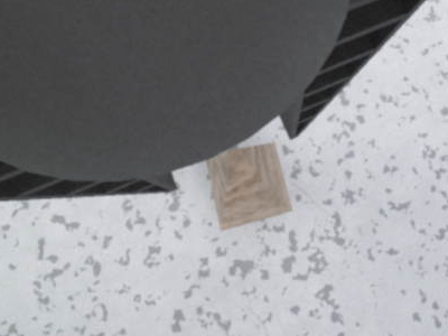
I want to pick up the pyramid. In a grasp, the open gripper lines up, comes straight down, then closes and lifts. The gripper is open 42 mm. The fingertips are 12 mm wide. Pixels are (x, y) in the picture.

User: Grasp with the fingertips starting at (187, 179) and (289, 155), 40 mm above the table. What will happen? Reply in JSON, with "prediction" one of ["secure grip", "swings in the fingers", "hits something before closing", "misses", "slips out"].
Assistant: {"prediction": "secure grip"}
